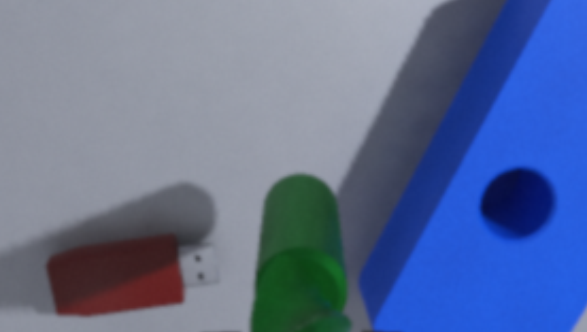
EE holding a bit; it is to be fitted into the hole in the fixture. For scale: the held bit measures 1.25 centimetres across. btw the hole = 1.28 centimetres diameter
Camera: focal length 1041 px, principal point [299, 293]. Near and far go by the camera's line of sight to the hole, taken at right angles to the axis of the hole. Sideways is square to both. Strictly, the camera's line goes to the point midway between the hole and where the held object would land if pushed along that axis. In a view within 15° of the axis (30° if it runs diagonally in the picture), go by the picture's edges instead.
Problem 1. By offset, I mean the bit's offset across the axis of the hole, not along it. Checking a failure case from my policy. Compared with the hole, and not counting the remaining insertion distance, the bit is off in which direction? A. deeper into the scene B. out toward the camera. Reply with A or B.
B
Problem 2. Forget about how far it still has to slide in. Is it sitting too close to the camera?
Yes
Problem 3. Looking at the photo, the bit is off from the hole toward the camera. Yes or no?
Yes
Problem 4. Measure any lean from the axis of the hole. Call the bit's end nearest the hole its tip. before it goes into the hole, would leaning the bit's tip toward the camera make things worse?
no
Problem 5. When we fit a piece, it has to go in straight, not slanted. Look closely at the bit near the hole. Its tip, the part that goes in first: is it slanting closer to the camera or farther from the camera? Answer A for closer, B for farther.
B
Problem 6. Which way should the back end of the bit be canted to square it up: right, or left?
It should be canted right.
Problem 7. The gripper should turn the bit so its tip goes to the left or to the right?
So the tip goes to the left.
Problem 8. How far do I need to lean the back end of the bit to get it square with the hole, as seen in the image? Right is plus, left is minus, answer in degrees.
3°
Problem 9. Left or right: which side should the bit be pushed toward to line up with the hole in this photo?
right
